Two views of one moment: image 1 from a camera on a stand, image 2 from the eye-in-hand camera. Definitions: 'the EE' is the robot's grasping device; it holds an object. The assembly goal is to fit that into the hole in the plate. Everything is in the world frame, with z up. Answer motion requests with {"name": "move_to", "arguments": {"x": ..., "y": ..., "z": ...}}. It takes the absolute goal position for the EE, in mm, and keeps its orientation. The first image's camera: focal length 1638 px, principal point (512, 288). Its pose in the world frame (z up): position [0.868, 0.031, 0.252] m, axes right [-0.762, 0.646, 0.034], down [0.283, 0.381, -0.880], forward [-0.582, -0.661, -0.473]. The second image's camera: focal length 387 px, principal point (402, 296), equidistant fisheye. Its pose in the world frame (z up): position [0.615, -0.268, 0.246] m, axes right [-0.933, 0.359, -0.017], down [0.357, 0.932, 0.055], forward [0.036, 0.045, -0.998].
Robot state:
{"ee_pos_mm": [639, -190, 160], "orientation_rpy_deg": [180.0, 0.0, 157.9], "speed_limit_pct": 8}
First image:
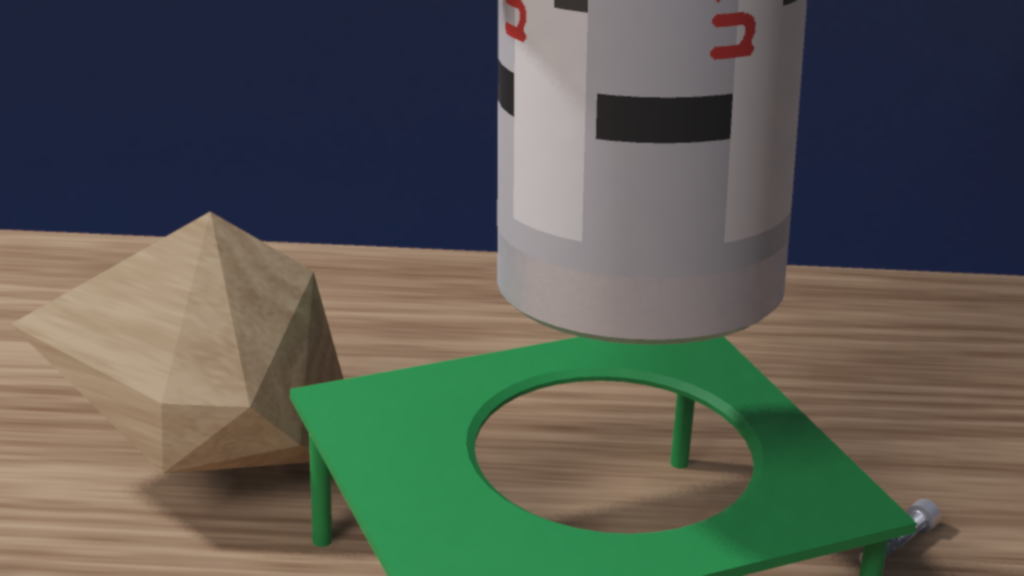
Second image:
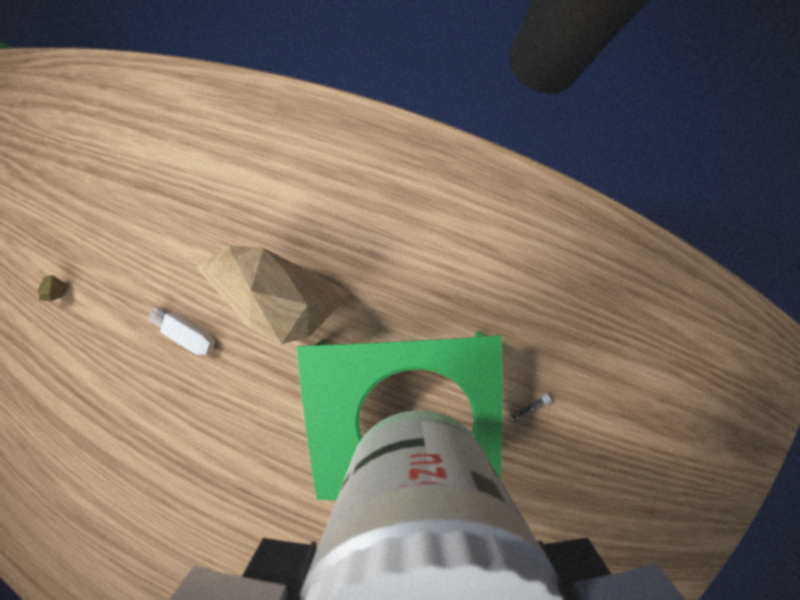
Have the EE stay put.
{"name": "move_to", "arguments": {"x": 639, "y": -190, "z": 160}}

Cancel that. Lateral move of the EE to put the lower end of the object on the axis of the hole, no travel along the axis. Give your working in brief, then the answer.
Now at [639, -190, 160]
Move by [-2, -6, 0]
x: 639 - 2 = 637
y: -190 - 6 = -196
z: 160 + 0 = 160
Answer: {"name": "move_to", "arguments": {"x": 637, "y": -196, "z": 160}}

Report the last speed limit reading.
8%
